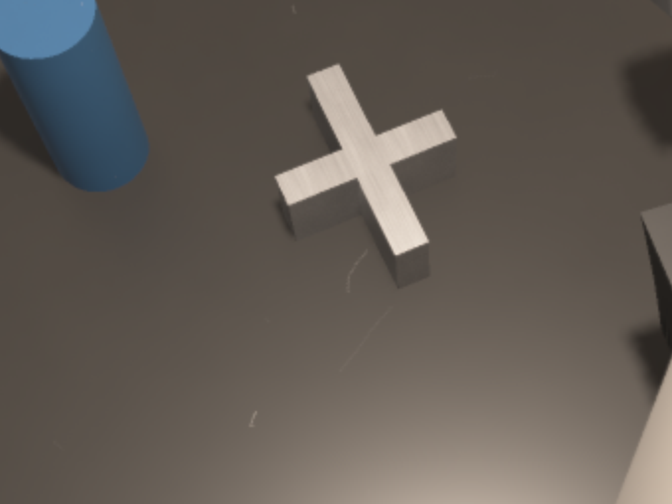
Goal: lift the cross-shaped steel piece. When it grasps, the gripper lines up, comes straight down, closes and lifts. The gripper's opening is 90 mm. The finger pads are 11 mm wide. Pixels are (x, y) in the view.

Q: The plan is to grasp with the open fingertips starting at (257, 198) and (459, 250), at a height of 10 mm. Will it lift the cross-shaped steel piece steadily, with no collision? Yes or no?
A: Yes
